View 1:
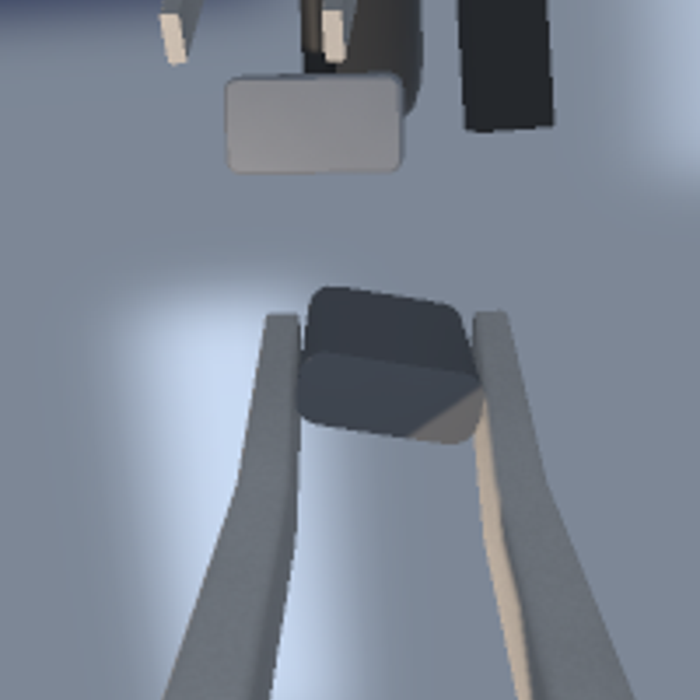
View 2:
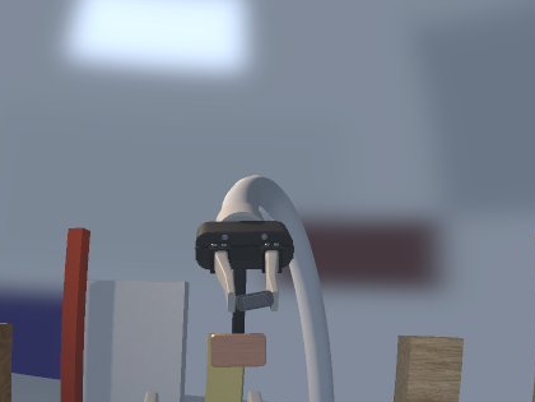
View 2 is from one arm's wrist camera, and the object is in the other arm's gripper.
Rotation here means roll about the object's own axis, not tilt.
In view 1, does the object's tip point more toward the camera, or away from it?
away
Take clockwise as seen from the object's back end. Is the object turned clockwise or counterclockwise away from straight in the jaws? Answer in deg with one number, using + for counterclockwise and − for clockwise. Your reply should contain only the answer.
-10
